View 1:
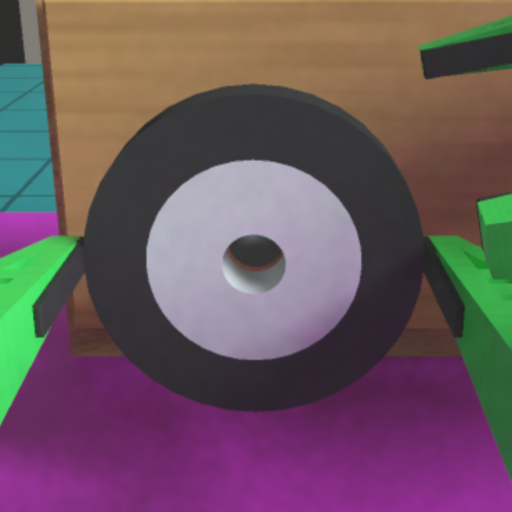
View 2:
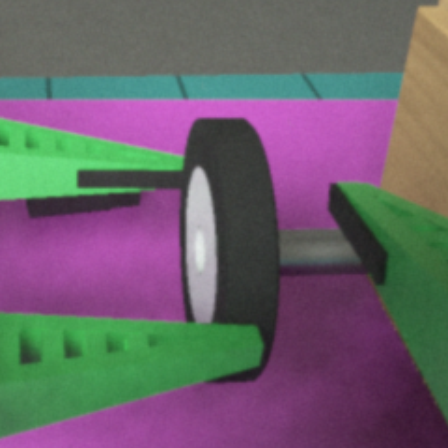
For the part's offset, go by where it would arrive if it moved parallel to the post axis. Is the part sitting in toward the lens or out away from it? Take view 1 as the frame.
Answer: in
